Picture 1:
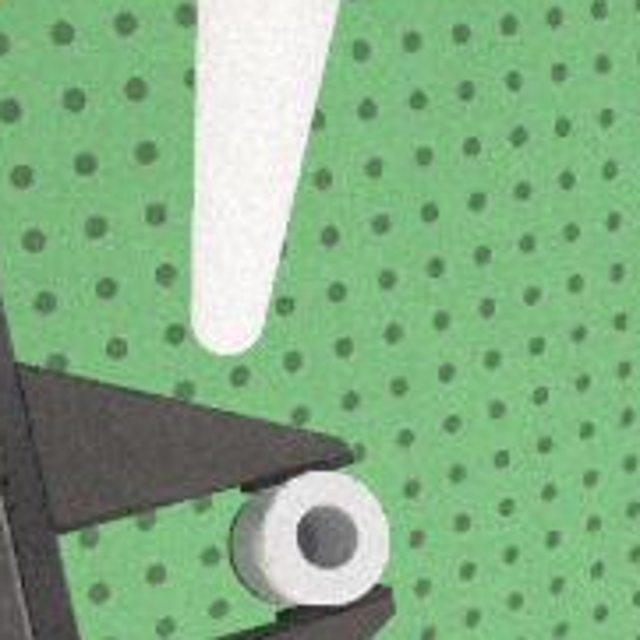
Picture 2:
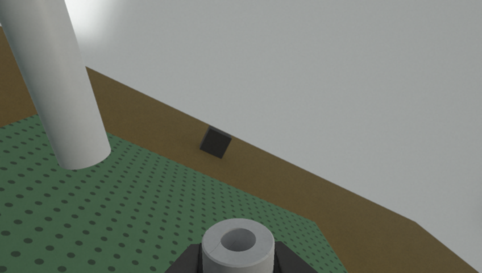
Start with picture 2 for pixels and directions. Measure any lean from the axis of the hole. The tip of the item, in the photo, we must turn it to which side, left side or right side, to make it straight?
left

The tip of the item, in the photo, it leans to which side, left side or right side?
right

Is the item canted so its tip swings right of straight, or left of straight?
Right

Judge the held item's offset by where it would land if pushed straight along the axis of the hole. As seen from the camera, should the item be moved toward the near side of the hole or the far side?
far

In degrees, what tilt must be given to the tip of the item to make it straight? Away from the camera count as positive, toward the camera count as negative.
-6.7°

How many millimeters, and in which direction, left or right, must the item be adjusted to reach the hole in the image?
28.6 mm, right

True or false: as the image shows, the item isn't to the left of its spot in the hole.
False
